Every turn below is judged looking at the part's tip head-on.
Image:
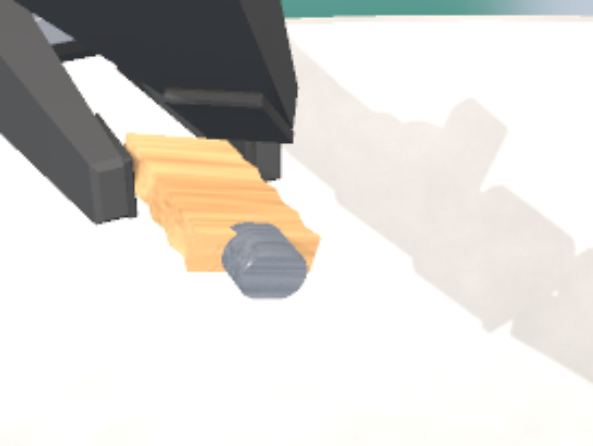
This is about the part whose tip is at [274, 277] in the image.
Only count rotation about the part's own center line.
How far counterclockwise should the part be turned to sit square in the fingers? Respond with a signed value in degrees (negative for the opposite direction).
17
